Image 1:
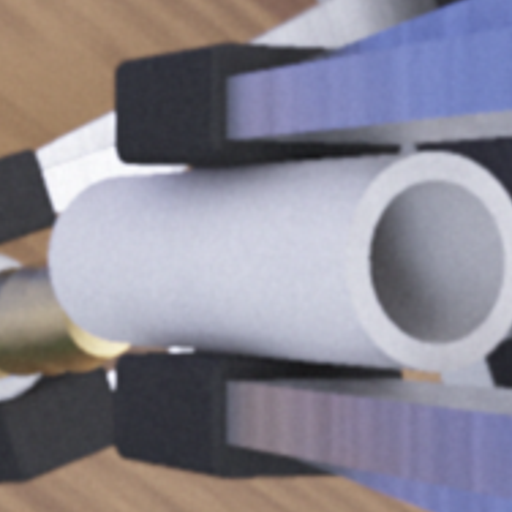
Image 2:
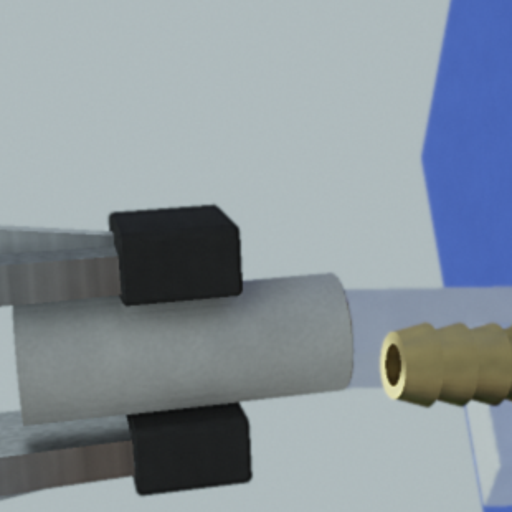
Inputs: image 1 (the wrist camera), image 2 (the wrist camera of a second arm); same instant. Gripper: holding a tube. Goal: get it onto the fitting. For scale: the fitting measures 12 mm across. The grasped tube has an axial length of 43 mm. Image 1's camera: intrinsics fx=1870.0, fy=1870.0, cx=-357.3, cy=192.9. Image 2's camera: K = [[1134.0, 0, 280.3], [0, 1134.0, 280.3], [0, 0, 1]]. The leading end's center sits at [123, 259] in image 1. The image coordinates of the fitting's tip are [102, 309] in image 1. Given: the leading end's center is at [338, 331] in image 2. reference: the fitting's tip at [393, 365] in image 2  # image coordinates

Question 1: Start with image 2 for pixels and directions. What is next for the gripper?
Swing the tube's back end 5° toward the top of the picture and 5° nearer to the camera, pivoting on its leading end. Move the tube 4.7 mm toward the bottom of the picture and 1.3 mm nearer to the camera. Then guide it straight on.
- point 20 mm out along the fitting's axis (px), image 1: [230, 290]
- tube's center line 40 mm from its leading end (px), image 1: [406, 261]
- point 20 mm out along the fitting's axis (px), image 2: [254, 366]
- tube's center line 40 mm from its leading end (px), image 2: [44, 360]
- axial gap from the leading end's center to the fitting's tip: 7.6 mm
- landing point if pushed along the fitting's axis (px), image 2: [389, 331]
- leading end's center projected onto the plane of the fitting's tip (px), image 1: [78, 267]

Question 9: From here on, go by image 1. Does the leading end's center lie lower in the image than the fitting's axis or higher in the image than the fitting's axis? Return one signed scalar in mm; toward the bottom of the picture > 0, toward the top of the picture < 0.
-4.5
